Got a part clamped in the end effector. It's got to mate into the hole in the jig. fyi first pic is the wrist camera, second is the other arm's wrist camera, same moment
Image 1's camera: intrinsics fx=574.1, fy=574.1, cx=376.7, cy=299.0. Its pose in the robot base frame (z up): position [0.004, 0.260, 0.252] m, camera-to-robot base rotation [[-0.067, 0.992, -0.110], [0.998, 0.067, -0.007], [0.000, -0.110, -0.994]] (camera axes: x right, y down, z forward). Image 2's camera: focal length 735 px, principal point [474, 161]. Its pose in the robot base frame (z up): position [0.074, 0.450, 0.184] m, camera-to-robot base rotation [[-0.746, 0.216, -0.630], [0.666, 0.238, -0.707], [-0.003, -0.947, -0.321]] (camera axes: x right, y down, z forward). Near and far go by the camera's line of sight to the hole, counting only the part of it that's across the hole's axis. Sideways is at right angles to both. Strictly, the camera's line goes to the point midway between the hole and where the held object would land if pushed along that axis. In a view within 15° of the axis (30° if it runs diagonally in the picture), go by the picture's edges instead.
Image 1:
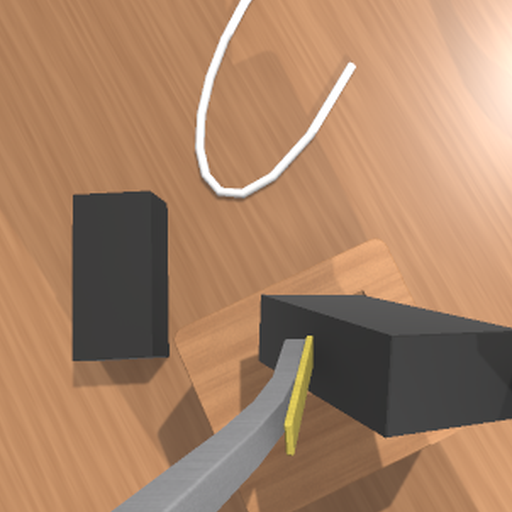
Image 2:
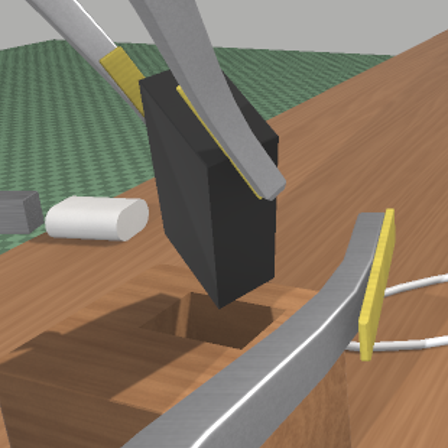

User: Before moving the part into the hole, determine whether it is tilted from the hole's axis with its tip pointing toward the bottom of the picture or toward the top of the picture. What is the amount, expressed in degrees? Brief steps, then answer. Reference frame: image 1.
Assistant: Tip at [311, 326]
50 mm back along its center line: [405, 360]
If it were straight, that would be at [284, 311]
The difference has a component of 47.8 px toward the bottom of the picture
At about 4.61 px/mm, that's 47.8 / 4.61 = 10.4 mm
Its tail end leans asin(10.4 / 50) = 12° that way, so its tip points toward the top of the picture
So: 12° up
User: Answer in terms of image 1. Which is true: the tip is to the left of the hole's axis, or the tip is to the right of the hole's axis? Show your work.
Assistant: Tip at [311, 326], hole at [327, 346]
Gap along the axis ≈ 18.7 mm
Pushed straight in, it lands at [318, 329]
Its miss has a component of 9.1 px to the left
Scale that way ≈ 3.04 px/mm
Offset = 9.1 / 3.04 = 3.0 mm
So: Left
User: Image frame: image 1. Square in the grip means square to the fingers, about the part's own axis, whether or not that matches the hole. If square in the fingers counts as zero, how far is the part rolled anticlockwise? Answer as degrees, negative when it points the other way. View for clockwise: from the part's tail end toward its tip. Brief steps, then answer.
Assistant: Across its tip, its midline runs from [310, 357] to [313, 294]
Square in the fingers, that would run from [312, 357] to [311, 294]
So it's rolled about 4° clockwise
So: -4
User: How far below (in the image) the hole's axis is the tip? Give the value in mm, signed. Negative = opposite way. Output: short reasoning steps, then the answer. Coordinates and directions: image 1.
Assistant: Tip at [311, 326], hole at [327, 346]
Gap along the axis ≈ 18.7 mm
Pushed straight in, it lands at [318, 329]
Its miss has a component of 16.8 px toward the top of the picture
Scale that way ≈ 3.04 px/mm
Offset = 16.8 / 3.04 = 5.5 mm
So: -5.5
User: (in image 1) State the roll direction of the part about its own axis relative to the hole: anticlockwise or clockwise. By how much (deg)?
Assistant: 25° clockwise
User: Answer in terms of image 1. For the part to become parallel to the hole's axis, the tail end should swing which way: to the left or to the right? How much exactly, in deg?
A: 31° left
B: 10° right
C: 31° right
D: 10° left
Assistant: A
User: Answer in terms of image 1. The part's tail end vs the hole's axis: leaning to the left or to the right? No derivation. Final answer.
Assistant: Right
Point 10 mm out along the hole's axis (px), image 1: [324, 345]
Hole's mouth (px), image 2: [214, 318]
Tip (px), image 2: [219, 256]
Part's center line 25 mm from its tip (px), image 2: [215, 210]
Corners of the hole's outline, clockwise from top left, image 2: [138, 327], [190, 291], [286, 309], [241, 349]
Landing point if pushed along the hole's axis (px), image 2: [225, 308]
